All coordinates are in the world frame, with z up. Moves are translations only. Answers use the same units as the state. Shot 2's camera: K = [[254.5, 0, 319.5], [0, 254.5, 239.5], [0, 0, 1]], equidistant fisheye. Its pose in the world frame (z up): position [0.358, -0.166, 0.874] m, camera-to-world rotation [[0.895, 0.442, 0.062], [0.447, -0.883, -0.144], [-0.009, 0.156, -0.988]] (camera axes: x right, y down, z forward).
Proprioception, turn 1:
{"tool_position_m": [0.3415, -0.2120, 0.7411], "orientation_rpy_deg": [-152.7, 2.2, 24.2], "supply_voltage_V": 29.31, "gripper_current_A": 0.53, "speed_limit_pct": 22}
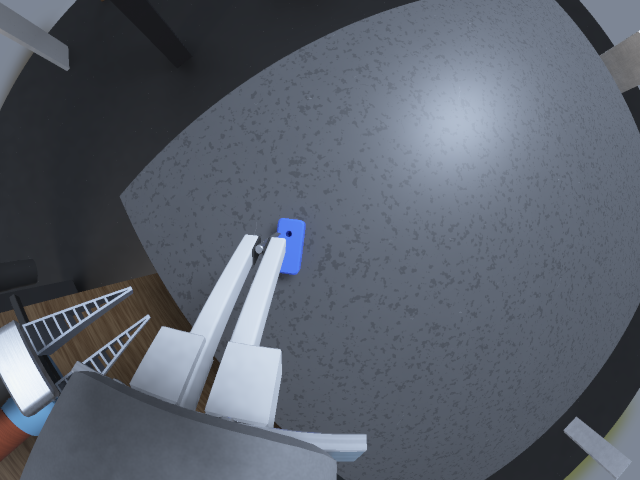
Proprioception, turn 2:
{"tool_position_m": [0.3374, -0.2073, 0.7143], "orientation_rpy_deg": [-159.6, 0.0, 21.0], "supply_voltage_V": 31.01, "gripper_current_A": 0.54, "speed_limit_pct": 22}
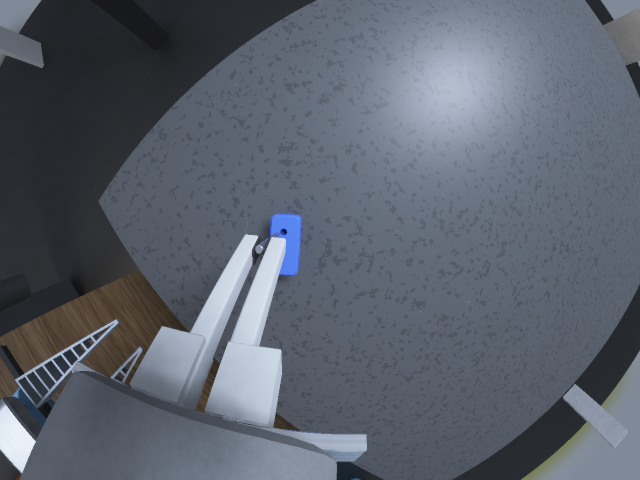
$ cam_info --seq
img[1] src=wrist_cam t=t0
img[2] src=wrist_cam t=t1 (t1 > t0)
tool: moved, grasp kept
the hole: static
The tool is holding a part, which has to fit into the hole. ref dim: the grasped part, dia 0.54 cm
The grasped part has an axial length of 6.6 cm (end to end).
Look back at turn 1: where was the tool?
[0.3415, -0.2120, 0.7411]
